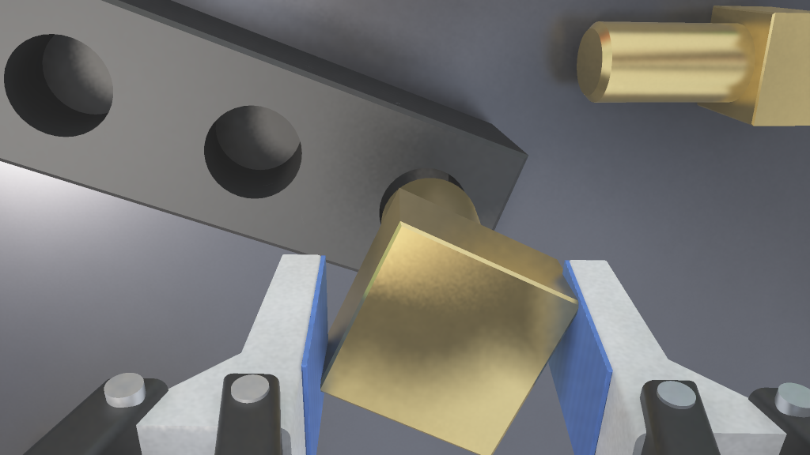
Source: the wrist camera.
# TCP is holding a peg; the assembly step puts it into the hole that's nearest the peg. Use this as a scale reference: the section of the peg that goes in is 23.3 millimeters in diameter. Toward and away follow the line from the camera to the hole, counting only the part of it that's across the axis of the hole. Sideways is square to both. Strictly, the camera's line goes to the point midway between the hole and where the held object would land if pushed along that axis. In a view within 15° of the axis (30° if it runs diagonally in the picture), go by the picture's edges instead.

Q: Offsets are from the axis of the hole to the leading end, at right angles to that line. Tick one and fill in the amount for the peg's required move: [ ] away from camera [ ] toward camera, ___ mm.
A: Away from camera, 3.7 mm
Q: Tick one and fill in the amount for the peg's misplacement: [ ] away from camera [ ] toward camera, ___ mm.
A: Toward camera, 3.7 mm
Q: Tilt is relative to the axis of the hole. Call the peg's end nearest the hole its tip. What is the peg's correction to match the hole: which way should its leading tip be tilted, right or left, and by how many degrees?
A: Left, 5 degrees
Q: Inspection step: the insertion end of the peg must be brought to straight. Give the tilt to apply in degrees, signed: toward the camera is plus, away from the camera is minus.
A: 5°
